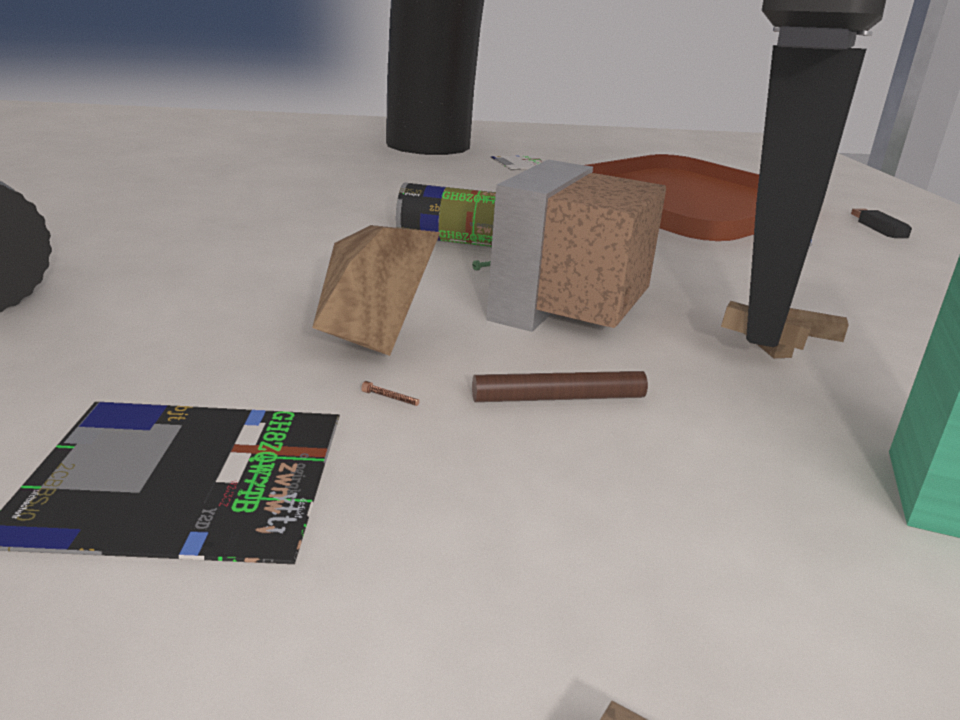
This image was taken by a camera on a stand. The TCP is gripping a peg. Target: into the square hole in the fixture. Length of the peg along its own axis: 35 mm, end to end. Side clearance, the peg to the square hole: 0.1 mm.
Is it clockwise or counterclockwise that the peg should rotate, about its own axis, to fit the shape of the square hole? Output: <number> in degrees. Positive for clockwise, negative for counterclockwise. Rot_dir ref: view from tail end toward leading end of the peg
-3
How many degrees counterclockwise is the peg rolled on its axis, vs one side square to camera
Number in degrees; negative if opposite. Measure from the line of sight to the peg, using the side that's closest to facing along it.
19
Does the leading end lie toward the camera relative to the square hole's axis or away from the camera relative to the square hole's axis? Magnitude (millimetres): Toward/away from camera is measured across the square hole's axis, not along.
Unclear from this view: probably between 3.0 mm toward and 7.0 mm away. A closer look or another angle would help.
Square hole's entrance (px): [626, 296]
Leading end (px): [725, 313]
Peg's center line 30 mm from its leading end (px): [794, 333]
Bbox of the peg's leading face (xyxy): [720, 300, 730, 326]
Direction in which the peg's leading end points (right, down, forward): [-0.89, -0.30, 0.33]
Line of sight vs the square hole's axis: 78 degrees
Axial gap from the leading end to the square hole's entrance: 44.2 mm
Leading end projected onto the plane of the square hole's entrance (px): [628, 292]
